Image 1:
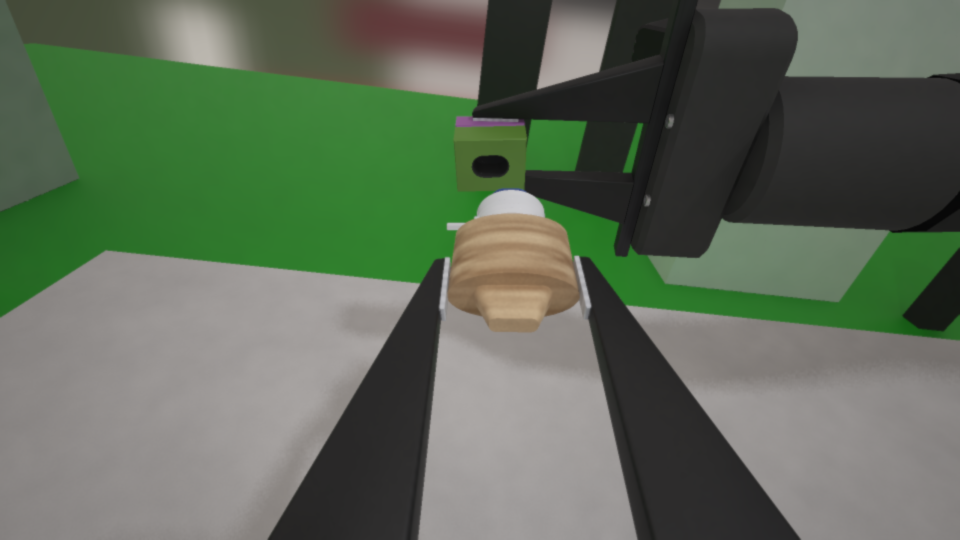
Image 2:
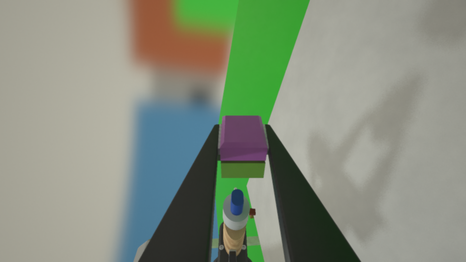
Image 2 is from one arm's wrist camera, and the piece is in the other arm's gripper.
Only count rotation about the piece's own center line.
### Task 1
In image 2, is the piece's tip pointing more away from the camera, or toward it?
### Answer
Toward

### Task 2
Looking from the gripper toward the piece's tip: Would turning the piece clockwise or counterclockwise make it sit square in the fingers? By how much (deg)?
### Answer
0°

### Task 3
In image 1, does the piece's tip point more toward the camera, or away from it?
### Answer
Away
